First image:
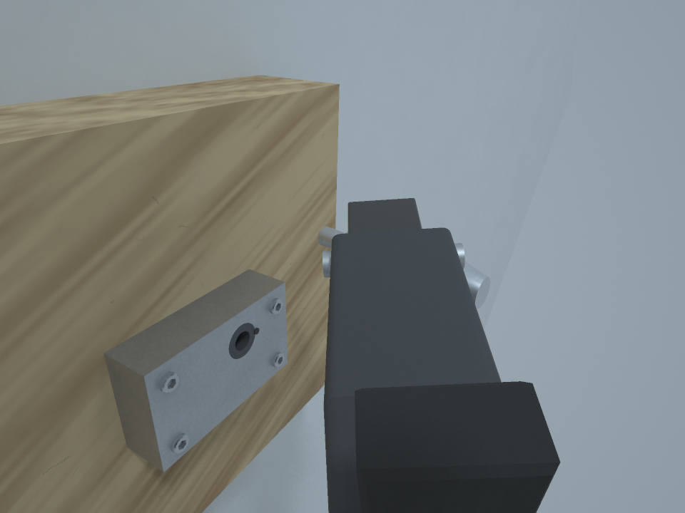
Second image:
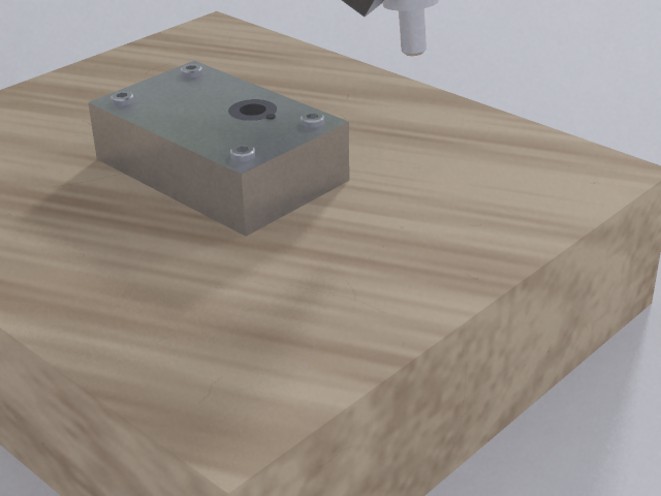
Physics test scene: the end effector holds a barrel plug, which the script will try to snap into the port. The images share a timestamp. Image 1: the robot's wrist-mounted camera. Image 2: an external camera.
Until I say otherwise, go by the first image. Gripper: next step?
Swing the barrel plug's rear end 4 degrees up in the image and 6 degrees away from the camera, pivoting on its leading end. Shift the barrel plug 35.5 mm down in the image and 1.9 mm towards the camera. Then guide it straight in.
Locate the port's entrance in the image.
(242, 340)
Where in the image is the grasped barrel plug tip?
(322, 235)
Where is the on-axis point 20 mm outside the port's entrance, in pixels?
(300, 367)
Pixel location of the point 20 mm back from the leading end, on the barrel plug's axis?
(380, 256)
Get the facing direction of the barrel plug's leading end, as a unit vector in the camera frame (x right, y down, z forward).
[-0.78, -0.30, 0.56]
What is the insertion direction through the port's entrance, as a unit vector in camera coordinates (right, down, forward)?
[-0.85, -0.26, 0.46]
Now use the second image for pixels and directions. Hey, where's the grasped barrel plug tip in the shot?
(414, 53)
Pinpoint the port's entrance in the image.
(252, 109)
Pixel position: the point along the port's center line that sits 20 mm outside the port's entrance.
(247, 22)
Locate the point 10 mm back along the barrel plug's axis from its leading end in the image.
(411, 7)
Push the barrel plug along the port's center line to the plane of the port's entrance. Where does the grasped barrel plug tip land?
(413, 99)
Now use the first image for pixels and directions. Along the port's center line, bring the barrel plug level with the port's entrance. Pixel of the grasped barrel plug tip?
(291, 226)
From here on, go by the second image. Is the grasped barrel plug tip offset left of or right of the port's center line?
Right
